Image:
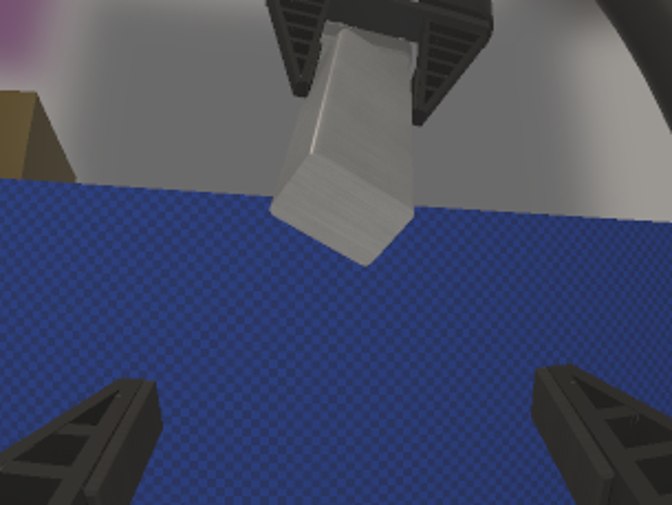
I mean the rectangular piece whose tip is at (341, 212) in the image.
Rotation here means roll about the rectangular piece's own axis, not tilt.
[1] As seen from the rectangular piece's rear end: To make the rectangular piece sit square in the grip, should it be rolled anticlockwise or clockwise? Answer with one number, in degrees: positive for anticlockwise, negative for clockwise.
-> -20

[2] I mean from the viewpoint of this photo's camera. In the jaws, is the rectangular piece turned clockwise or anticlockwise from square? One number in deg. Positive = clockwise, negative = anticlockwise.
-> 20

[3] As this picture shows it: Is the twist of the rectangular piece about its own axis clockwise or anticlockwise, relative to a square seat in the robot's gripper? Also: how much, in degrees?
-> Clockwise, 20°
